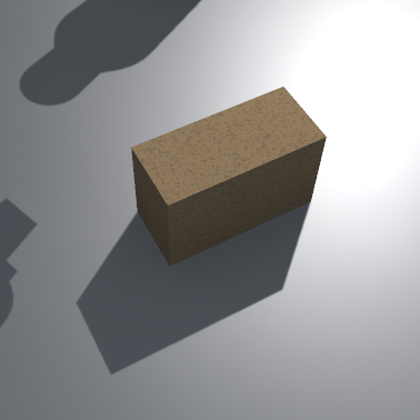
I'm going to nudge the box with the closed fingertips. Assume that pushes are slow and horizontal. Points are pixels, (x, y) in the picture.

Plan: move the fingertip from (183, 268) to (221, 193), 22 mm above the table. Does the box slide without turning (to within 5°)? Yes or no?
No
